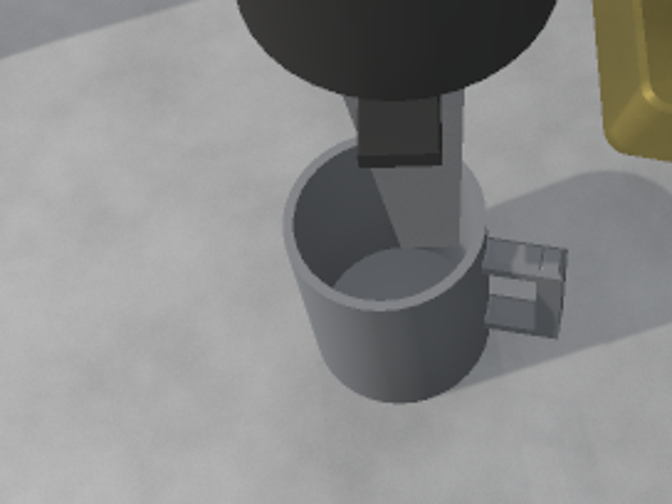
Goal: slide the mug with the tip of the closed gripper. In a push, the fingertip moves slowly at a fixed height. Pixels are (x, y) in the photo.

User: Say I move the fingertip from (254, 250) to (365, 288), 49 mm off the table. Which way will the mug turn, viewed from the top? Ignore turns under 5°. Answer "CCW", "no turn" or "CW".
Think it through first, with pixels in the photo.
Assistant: In the photo, it goes mostly right.
The center of mass is at (413, 282). Projected to the push's height, it's at (411, 268).
The push's line passes below the center of mass.
Pushing right, below the center of mass, turns it counterclockwise.
Answer: CCW
